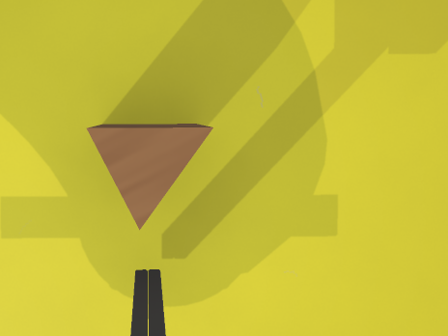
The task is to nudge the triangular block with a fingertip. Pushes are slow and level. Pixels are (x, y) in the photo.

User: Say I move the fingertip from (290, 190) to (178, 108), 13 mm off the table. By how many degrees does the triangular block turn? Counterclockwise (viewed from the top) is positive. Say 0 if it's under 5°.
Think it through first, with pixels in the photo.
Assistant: In the photo, it goes mostly left.
The center of mass is at (146, 154).
The push's line passes above the center of mass.
Pushing left, above the center of mass, turns it counterclockwise.
Answer: 32
